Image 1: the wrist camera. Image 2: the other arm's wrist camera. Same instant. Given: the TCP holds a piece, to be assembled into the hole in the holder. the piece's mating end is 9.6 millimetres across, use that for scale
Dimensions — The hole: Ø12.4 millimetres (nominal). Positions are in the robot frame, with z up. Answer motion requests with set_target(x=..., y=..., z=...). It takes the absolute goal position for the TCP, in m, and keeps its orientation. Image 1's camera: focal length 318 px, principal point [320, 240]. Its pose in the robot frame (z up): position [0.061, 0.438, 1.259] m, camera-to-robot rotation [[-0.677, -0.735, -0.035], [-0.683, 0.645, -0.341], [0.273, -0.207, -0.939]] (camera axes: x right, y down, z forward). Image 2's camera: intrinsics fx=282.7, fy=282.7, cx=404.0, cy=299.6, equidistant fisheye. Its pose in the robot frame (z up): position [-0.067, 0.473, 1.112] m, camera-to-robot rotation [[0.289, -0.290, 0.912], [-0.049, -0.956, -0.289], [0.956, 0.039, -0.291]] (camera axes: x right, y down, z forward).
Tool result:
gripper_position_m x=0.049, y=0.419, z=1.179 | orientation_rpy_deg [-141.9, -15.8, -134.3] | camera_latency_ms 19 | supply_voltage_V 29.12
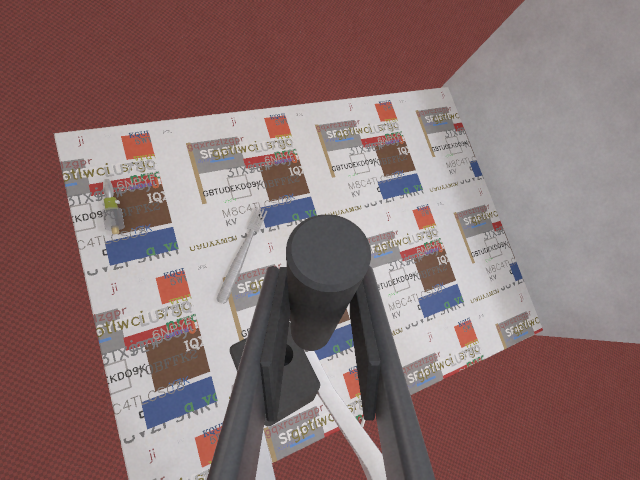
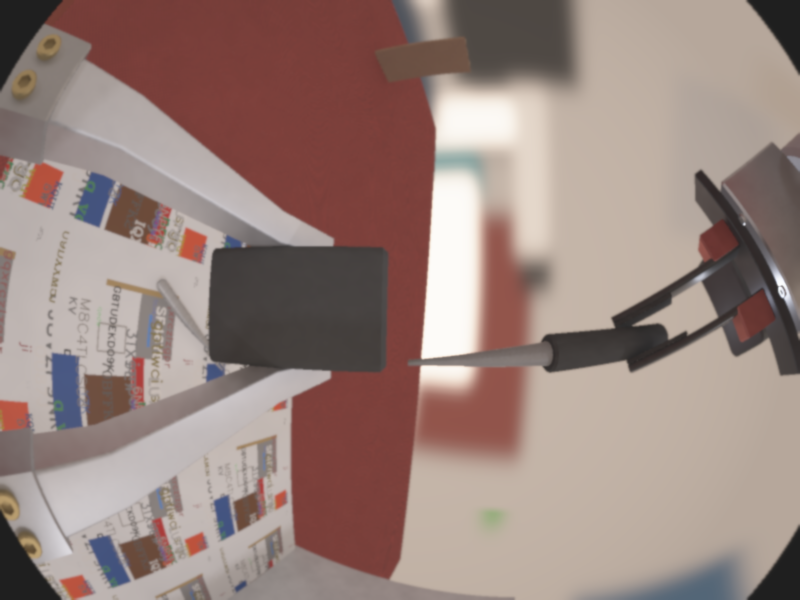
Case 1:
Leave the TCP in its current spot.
set_target(x=0.049, y=0.419, z=1.179)
